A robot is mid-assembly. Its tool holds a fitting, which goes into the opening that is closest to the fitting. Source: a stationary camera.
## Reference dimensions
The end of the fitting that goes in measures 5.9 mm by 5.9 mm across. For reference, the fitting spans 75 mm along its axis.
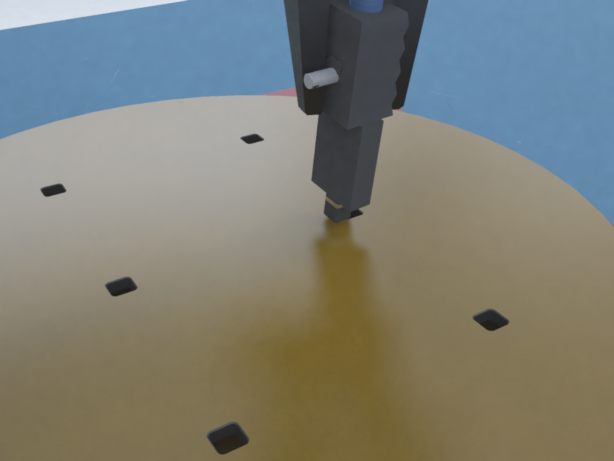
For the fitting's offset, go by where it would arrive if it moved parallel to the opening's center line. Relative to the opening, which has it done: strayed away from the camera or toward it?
toward
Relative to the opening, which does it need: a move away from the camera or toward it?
away
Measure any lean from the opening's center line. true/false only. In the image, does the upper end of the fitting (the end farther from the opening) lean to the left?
false
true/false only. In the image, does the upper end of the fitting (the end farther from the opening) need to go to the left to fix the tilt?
true
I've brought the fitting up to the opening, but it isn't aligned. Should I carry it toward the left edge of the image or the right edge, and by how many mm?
The right edge, 3.3 mm
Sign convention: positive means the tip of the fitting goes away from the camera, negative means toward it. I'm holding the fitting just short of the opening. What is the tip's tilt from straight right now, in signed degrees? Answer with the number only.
5.2
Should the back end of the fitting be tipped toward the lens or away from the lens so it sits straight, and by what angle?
Away from the lens, 5.2°
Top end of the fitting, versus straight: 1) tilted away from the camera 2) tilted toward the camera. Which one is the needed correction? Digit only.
1
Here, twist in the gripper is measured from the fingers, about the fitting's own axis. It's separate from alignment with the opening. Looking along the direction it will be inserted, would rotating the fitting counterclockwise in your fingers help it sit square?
No
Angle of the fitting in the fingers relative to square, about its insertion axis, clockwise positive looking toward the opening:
-20.6°
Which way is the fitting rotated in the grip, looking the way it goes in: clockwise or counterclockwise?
counterclockwise
